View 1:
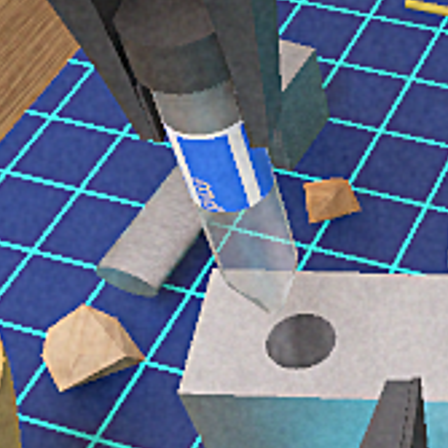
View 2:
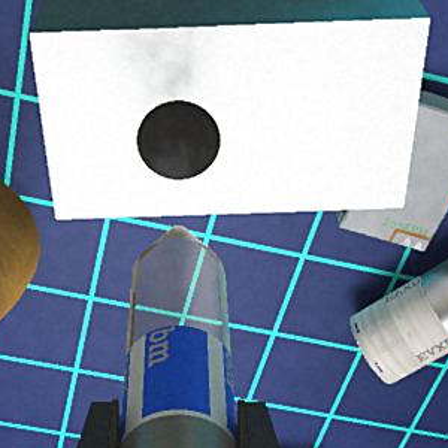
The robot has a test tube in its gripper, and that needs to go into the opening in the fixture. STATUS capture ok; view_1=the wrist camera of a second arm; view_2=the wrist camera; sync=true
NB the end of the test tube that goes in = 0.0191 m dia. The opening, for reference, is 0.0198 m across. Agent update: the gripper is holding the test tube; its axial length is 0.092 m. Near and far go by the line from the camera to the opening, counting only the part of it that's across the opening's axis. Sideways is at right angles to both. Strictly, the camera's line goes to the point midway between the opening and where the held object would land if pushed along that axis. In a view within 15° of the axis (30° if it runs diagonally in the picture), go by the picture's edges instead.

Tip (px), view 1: [274, 307]
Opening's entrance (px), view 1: [300, 341]
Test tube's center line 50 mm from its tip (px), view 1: [227, 167]
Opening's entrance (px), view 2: [178, 141]
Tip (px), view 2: [178, 235]
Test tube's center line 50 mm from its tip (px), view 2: [178, 384]
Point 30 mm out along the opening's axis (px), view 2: [178, 206]
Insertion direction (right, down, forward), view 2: [0.00, -0.67, 0.75]
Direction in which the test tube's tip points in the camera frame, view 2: [0.00, -0.67, 0.75]
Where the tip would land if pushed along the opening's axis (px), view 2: [178, 177]
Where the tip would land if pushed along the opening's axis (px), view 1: [294, 366]
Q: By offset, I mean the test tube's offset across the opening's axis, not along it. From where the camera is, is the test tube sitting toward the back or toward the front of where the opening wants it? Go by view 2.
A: back
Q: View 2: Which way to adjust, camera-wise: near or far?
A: Near.
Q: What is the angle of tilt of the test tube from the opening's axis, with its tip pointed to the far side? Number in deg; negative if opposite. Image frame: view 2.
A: 0.0
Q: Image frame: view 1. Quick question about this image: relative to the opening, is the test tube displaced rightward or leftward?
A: It's displaced leftward.
